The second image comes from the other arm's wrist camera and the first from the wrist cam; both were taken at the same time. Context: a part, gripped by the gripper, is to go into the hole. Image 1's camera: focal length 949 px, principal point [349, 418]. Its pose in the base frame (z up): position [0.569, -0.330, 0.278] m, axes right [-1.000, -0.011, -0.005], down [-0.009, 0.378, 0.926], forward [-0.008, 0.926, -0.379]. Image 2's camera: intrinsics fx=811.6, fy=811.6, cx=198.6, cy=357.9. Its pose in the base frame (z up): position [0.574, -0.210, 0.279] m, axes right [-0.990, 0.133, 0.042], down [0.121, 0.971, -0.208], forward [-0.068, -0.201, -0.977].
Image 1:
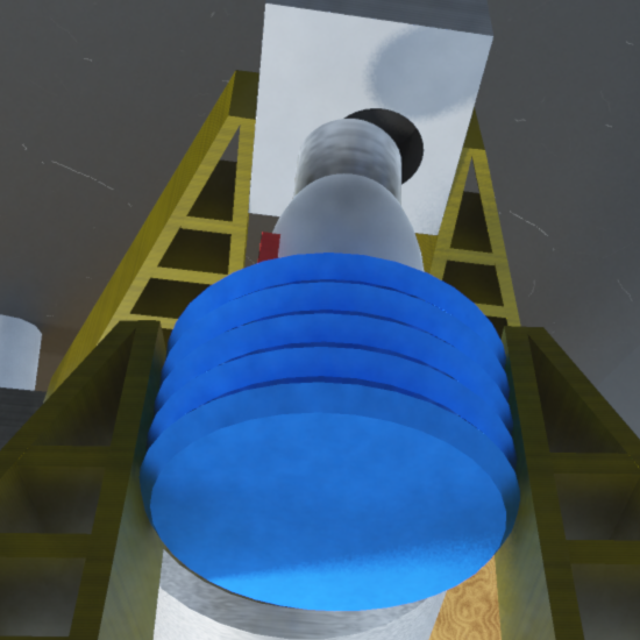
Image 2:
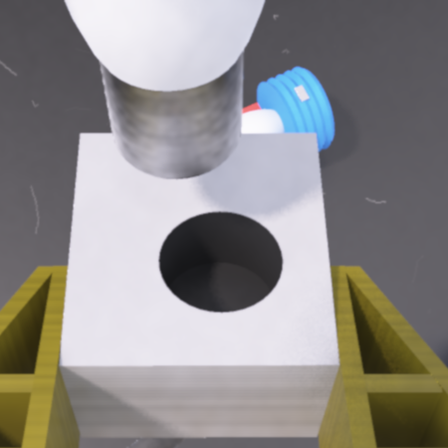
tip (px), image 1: [349, 161]
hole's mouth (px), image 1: [374, 151]
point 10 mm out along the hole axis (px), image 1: [375, 202]
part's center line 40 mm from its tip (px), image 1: [332, 446]
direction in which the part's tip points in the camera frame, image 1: [0.04, -0.77, 0.64]
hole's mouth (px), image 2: [220, 260]
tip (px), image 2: [177, 132]
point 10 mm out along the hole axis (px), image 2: [223, 191]
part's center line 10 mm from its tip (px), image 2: [170, 39]
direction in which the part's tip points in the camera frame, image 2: [0.03, 0.48, 0.87]
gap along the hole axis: 11 mm
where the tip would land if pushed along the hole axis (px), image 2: [180, 212]
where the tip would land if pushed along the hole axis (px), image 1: [349, 105]
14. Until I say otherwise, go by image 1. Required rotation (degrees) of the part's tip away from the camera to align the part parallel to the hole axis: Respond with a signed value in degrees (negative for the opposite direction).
0
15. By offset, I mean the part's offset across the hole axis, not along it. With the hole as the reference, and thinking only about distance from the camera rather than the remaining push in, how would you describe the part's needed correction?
Further from the camera
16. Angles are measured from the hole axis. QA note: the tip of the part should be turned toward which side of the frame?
Left
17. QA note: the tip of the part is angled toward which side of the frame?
Right
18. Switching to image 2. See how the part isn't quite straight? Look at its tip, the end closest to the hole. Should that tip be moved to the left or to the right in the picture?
Left
